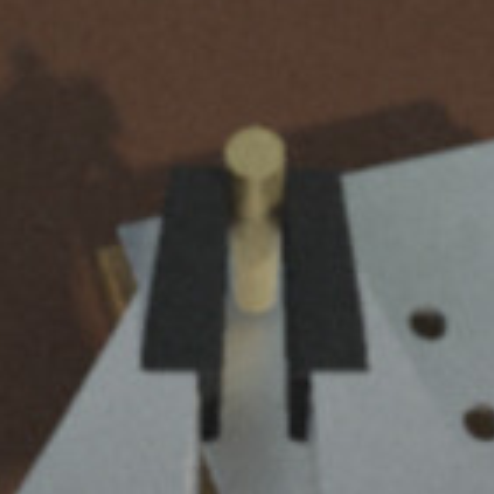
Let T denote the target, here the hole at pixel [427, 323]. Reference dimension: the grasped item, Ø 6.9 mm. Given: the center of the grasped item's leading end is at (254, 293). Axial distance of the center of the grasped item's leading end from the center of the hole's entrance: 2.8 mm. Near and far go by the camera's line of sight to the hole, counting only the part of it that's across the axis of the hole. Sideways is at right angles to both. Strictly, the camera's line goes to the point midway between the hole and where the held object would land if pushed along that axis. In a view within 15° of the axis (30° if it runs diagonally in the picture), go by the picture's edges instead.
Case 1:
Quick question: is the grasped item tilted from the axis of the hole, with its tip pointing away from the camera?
Yes

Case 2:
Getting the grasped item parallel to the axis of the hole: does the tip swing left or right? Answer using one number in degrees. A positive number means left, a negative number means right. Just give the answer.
2

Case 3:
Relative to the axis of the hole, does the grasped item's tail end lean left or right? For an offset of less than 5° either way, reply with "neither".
neither

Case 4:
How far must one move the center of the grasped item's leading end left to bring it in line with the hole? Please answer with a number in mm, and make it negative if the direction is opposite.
-29.0

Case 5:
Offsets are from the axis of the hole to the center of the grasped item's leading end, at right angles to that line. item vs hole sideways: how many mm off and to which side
29.0 mm, left
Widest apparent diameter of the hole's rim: 41 px
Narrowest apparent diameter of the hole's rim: 33 px
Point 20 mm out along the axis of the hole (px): (465, 255)
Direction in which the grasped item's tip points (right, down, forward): [0.00, 0.46, 0.89]
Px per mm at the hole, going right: 5.7
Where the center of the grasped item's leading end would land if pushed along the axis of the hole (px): (252, 302)
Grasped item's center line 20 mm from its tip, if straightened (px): (271, 217)
